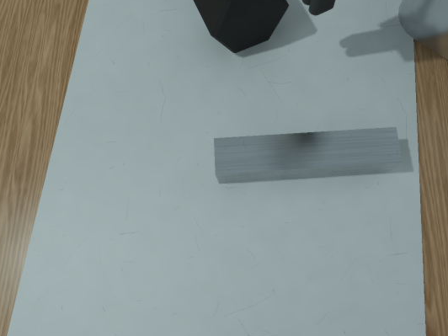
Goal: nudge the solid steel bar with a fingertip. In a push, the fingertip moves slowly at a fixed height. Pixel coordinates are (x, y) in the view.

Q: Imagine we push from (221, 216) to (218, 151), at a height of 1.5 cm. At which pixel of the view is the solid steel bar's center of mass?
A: (304, 156)

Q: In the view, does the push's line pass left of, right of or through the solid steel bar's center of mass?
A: Left of it

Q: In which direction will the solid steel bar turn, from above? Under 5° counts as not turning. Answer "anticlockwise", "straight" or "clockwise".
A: clockwise
